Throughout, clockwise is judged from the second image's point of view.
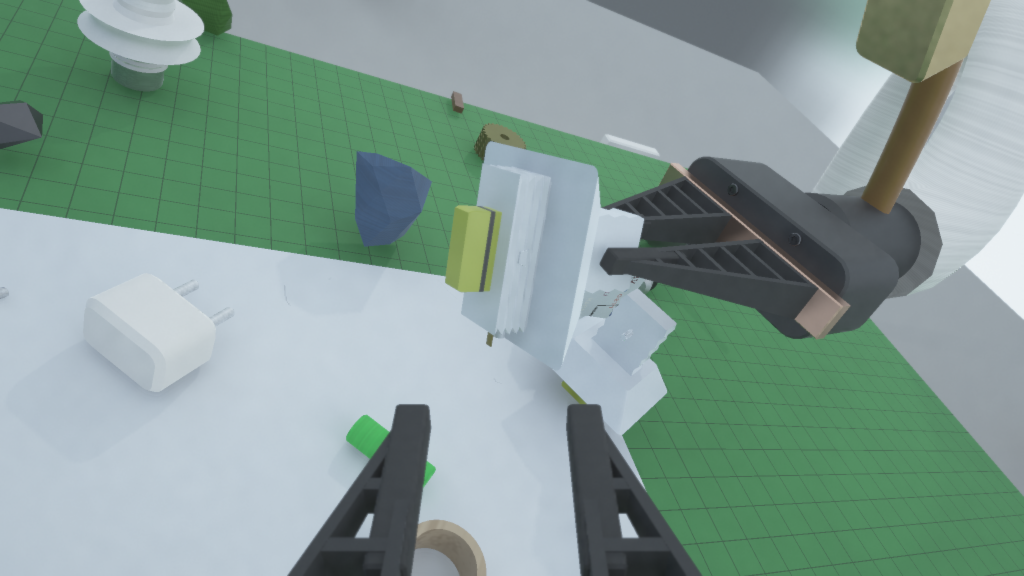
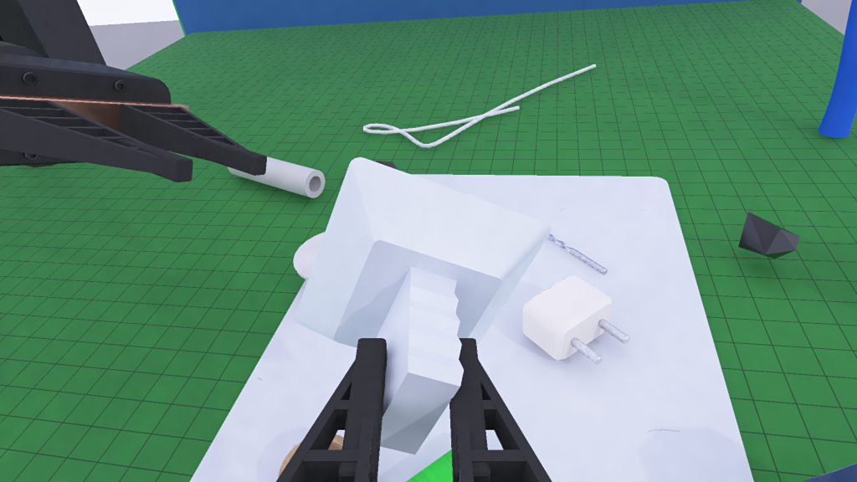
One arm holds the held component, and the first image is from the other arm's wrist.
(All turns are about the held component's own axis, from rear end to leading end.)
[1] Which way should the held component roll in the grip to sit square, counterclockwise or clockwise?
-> counterclockwise

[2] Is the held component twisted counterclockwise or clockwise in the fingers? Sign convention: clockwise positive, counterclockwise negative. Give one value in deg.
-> 22
